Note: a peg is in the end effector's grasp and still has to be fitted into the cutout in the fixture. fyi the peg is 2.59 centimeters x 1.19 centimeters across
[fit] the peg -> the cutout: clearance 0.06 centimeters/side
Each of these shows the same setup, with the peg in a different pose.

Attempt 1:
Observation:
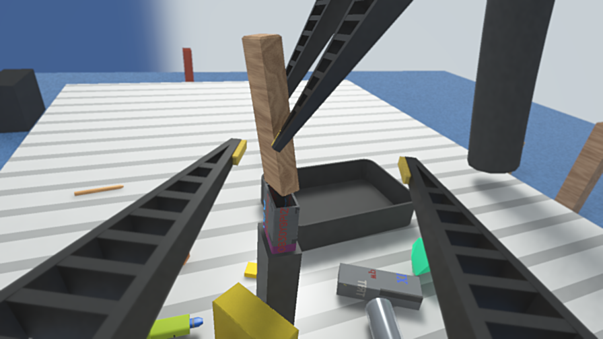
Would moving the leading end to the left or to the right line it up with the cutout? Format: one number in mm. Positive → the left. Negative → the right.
-0.3
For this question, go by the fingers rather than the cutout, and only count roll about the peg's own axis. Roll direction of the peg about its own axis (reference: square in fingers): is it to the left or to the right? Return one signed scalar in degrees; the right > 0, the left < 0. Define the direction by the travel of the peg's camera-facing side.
12
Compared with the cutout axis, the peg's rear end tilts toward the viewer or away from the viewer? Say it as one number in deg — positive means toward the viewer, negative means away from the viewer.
-4
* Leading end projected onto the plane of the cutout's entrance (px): (281, 194)

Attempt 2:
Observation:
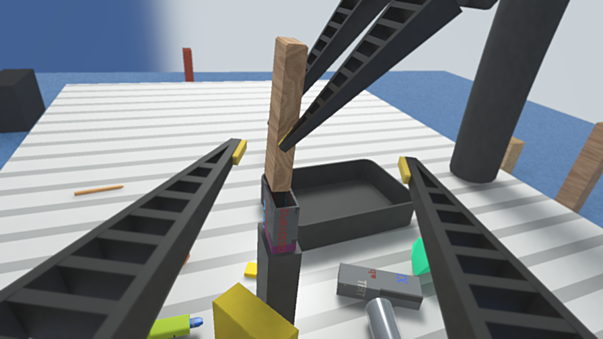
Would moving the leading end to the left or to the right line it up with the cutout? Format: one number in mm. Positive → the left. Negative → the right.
-3.8
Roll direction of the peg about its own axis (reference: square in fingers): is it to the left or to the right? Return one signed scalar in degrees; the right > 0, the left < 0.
0
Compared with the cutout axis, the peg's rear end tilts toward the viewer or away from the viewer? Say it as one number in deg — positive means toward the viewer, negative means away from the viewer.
-1
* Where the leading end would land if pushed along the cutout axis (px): (276, 185)

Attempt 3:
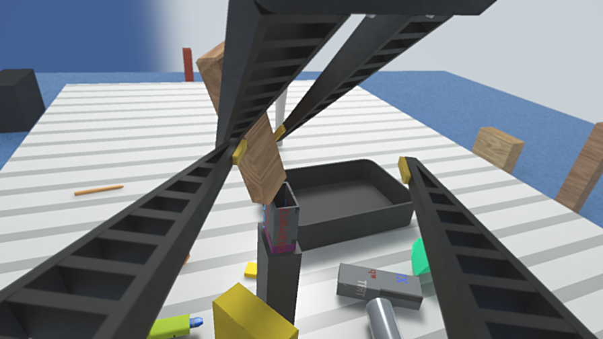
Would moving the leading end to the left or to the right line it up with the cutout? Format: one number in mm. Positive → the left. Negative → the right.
-7.1
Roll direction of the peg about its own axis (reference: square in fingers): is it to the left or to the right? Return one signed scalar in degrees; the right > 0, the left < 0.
24
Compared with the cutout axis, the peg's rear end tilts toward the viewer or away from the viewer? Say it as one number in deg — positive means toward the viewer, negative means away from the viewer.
8
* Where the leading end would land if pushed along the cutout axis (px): (270, 197)

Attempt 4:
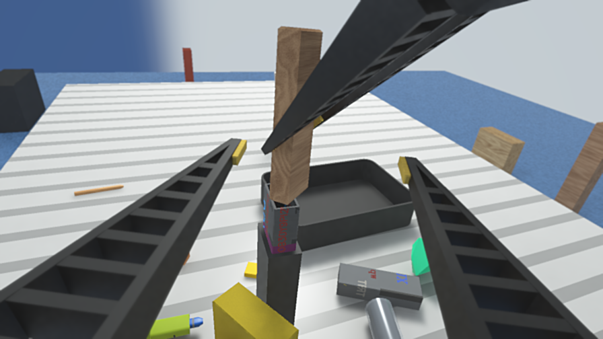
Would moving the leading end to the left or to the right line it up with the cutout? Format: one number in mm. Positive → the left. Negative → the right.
4.8
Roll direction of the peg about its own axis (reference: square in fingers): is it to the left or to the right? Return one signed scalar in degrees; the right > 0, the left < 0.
12
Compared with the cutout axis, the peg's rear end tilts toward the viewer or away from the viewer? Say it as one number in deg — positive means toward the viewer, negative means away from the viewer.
-6
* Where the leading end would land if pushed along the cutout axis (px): (288, 210)

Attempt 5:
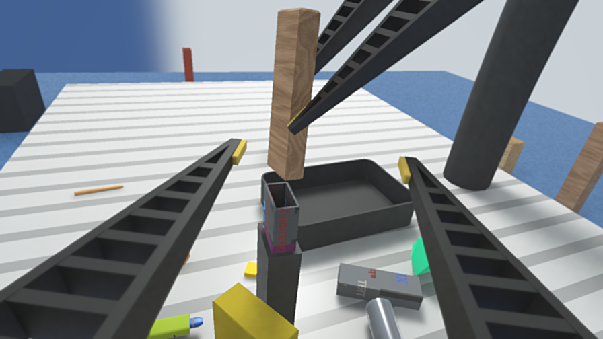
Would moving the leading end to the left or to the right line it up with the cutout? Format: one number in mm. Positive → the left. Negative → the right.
0.8
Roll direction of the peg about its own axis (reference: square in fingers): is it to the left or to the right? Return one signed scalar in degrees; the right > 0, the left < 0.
10
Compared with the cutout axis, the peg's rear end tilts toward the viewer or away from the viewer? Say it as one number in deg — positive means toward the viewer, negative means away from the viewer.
-9
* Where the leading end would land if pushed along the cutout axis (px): (282, 198)

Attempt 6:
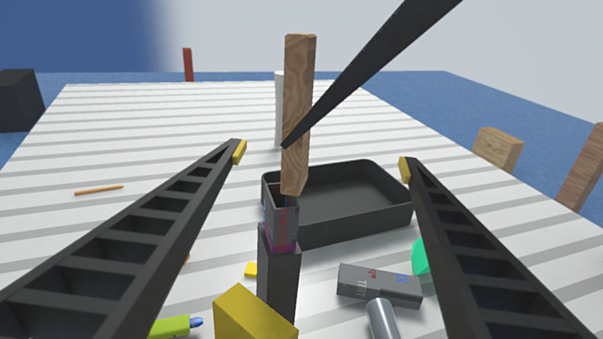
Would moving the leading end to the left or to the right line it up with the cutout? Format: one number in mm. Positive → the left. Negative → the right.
8.0
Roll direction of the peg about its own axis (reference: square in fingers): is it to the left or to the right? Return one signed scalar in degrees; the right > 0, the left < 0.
0
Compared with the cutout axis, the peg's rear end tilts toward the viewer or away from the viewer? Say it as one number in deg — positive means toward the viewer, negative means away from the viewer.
-6
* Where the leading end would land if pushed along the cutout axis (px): (293, 196)

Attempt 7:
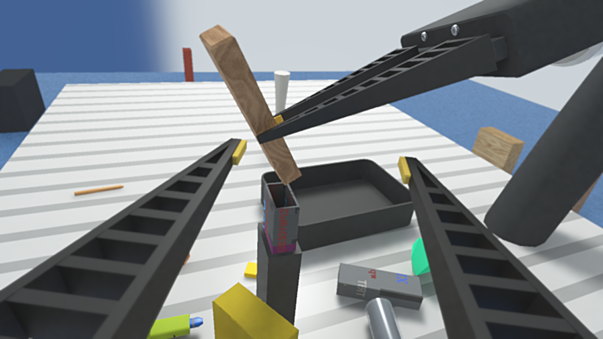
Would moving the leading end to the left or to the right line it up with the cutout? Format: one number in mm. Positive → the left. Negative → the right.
1.7
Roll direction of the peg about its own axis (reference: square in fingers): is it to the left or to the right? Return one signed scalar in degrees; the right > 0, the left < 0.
10
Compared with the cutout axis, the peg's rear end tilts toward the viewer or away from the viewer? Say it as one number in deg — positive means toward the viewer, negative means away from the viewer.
15
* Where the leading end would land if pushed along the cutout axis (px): (284, 192)
